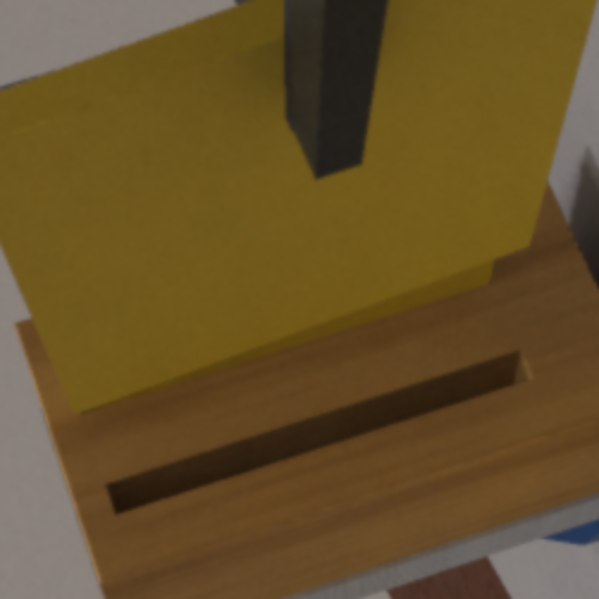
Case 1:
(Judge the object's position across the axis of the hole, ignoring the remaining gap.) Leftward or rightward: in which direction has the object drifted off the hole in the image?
Leftward
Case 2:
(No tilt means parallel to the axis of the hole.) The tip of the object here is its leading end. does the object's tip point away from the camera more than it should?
yes
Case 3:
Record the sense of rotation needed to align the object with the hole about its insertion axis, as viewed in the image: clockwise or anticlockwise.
clockwise
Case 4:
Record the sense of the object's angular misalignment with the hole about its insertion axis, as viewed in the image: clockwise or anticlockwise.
anticlockwise
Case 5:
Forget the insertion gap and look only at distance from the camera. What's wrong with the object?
Too far from the camera.
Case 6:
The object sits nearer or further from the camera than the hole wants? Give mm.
Further, 4 mm.
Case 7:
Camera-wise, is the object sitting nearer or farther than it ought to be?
farther
